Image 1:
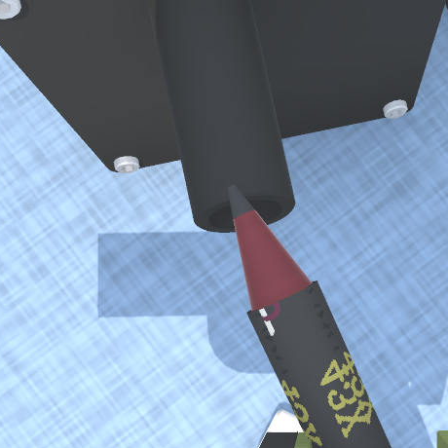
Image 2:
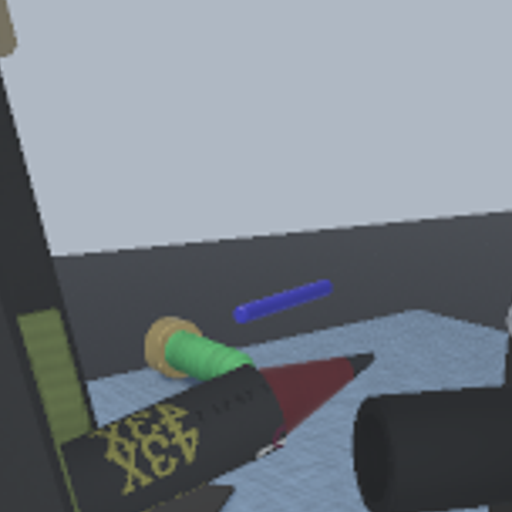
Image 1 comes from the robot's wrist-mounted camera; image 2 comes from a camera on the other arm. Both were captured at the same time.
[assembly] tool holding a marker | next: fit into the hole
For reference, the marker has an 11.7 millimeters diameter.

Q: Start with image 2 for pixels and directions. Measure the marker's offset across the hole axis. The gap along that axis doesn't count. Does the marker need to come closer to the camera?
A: No.
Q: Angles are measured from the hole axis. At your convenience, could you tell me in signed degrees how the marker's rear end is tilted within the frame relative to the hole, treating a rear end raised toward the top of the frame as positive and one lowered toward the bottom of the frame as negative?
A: -18°
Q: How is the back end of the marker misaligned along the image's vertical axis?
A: Tilted down
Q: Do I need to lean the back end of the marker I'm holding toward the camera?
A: No.
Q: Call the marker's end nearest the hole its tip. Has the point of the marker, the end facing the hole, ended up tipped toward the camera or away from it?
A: Away from it
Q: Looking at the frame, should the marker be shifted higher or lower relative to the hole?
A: Lower
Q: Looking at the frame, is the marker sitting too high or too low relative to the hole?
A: Too high
